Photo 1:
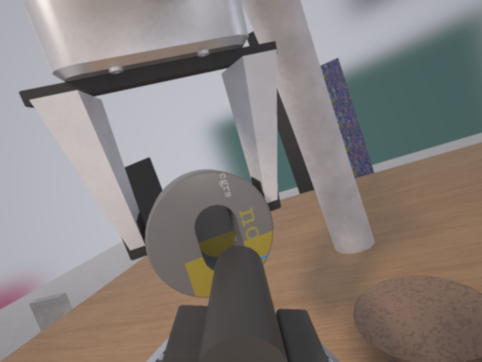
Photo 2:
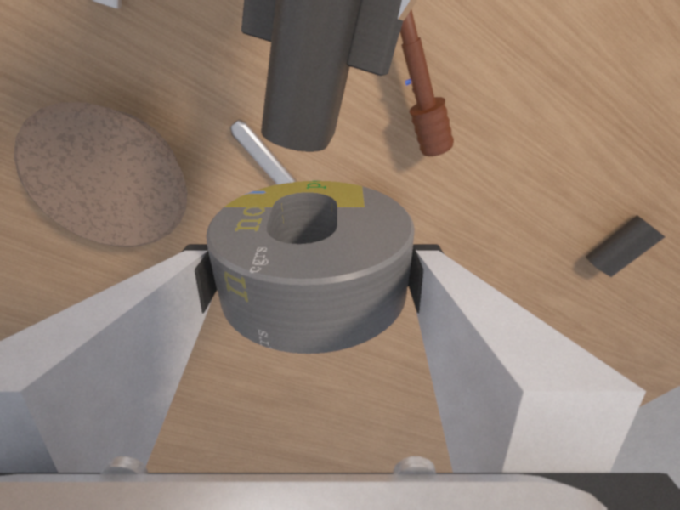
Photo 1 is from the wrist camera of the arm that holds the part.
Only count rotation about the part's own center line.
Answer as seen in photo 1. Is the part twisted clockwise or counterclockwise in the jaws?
counterclockwise
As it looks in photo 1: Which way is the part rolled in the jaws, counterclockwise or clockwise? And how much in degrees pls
counterclockwise, 11 degrees
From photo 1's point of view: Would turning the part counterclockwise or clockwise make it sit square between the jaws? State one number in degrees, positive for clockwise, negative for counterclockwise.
+11
